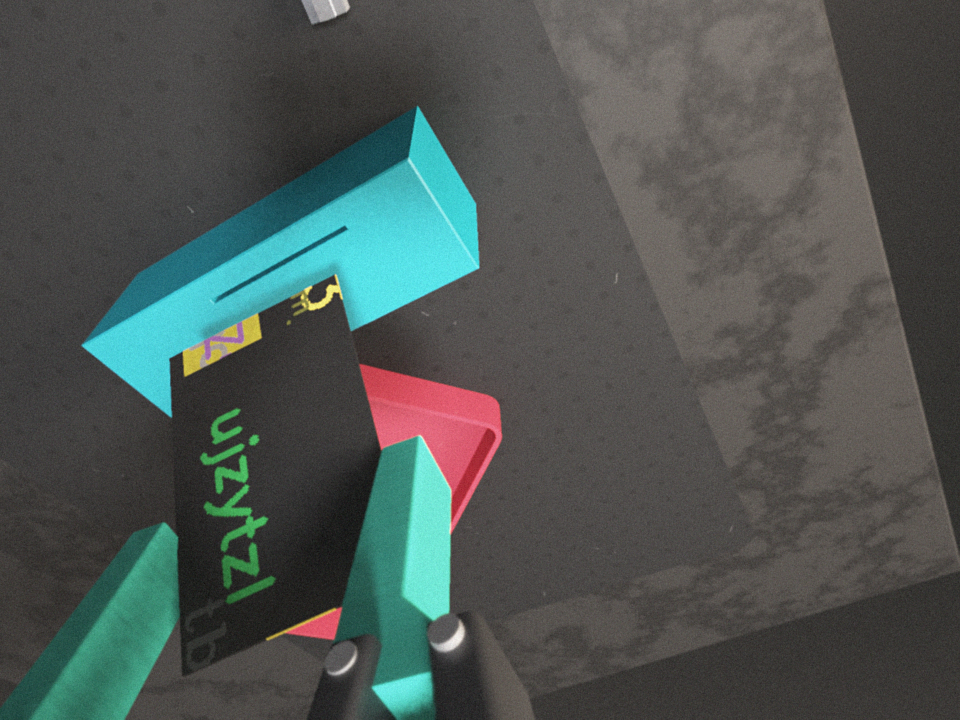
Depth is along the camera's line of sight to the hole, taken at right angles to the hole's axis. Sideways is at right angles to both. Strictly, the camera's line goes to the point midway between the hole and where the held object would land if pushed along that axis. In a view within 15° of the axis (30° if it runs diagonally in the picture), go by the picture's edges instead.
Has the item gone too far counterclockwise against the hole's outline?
No
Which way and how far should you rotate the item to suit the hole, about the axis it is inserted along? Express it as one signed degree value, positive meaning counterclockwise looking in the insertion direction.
+7°
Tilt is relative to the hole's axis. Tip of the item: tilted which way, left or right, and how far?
22° to the left
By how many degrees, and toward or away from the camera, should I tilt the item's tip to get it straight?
4 degrees, away from the camera.
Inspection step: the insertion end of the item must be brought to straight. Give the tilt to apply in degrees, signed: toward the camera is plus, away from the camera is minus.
-4°
